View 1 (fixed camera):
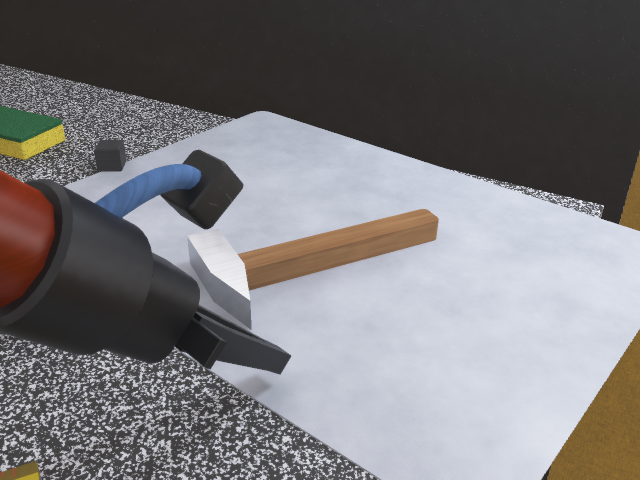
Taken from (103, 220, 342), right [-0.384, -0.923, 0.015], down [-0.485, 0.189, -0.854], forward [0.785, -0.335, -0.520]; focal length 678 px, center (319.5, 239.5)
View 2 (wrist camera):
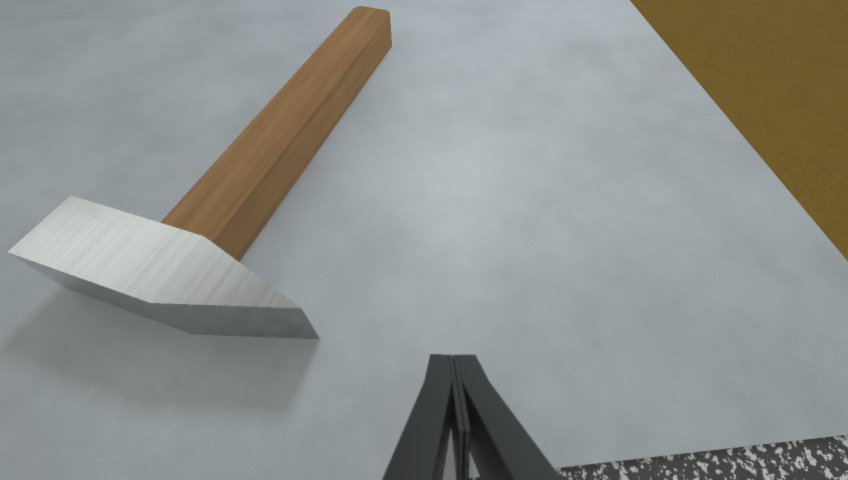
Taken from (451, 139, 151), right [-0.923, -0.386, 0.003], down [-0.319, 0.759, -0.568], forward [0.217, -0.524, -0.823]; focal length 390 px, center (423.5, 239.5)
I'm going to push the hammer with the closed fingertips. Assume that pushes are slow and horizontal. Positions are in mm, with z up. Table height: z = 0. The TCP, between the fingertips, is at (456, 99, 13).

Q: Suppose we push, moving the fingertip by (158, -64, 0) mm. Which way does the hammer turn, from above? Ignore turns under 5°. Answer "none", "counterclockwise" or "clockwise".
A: counterclockwise

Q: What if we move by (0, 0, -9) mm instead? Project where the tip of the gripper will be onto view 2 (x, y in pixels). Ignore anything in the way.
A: (450, 382)
